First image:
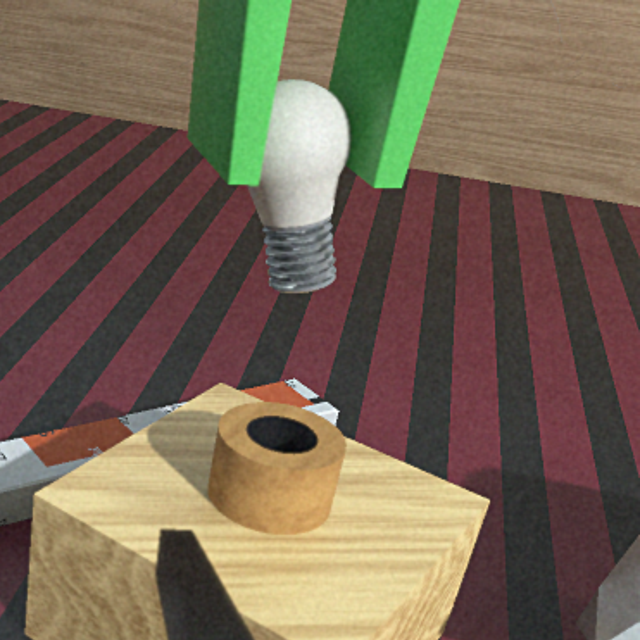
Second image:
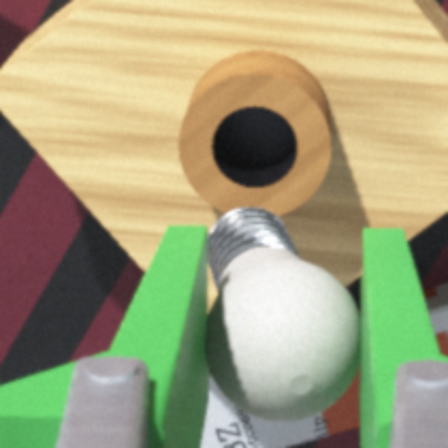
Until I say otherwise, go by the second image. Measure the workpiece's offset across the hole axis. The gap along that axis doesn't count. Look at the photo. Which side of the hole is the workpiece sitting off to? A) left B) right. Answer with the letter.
B

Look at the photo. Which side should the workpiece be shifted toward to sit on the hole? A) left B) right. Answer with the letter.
A

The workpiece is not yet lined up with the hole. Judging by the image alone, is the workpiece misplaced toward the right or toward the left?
Toward the right

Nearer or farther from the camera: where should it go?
nearer

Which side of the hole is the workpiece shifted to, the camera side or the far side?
The far side, 4.0 mm.

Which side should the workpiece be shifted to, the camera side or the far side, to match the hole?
The camera side, 4.0 mm.

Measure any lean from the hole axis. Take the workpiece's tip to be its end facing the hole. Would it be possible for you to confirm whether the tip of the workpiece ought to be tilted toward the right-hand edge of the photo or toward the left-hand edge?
It ought to be tilted toward the right-hand edge.

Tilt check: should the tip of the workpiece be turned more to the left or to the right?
right

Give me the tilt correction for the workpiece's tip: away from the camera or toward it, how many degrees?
Away from the camera, 5°
